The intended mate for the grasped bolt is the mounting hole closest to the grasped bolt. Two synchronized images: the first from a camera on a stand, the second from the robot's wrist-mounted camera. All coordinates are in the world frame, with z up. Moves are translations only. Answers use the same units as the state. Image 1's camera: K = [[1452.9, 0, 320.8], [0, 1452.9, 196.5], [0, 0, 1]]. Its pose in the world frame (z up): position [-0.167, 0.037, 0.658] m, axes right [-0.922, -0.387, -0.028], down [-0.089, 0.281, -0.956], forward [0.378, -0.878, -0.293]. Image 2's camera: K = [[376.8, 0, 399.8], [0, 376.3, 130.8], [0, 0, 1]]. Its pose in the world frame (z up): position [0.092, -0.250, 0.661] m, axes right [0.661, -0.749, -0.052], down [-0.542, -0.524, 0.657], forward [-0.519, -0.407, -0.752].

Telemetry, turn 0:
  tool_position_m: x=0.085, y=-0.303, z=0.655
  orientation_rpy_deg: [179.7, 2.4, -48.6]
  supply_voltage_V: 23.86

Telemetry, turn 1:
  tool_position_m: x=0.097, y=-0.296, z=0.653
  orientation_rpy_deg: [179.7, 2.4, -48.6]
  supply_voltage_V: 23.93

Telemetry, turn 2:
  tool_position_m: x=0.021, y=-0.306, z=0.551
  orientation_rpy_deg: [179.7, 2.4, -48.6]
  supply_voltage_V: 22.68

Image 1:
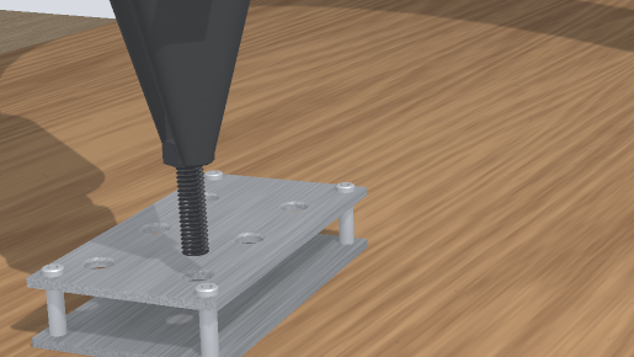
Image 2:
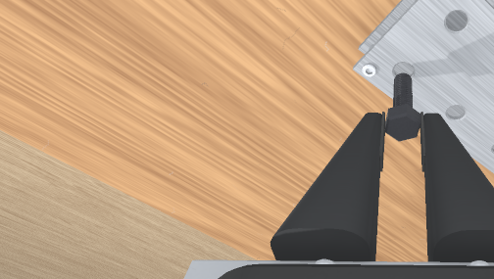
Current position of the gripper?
x=0.021, y=-0.306, z=0.551

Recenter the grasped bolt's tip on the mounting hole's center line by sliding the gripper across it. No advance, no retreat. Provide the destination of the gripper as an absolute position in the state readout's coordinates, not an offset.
x=0.021, y=-0.306, z=0.551

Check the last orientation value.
[179.7, 2.4, -48.6]

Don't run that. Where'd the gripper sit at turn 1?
x=0.097, y=-0.296, z=0.653
